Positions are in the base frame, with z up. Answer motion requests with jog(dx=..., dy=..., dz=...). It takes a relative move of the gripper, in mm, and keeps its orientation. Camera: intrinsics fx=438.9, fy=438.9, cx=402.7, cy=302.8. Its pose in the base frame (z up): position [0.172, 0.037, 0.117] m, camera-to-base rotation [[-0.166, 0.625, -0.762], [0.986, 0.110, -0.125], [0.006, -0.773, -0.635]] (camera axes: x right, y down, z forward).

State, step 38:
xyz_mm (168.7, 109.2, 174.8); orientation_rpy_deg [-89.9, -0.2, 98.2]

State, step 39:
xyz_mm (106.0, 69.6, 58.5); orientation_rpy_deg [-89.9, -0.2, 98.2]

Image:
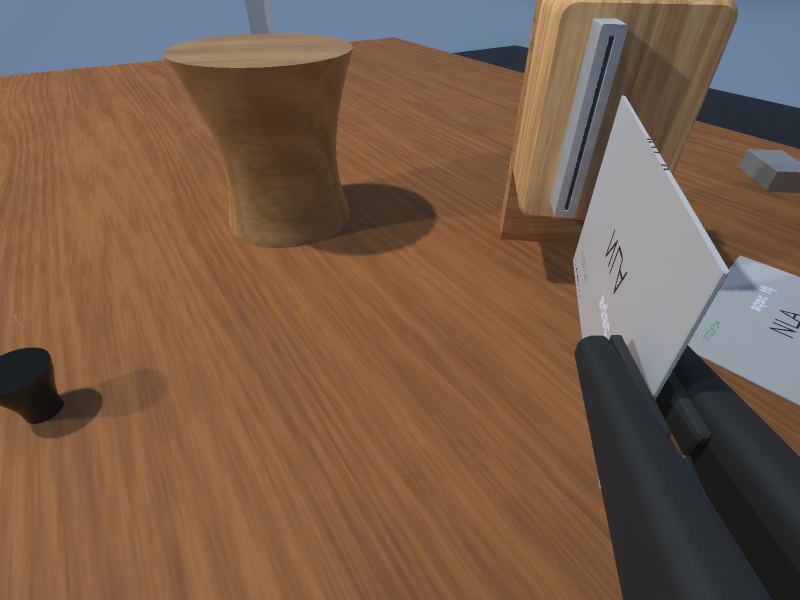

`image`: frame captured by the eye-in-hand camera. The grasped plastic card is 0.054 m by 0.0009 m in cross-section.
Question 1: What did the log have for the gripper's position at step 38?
(168.7, 109.2, 174.8)

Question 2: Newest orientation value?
[-89.9, -0.2, 98.2]

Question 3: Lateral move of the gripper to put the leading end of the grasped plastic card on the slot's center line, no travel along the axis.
jog(dx=0.1, dy=-2.9, dz=11.5)

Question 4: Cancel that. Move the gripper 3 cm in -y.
jog(dx=0.0, dy=-30.0, dz=0.0)
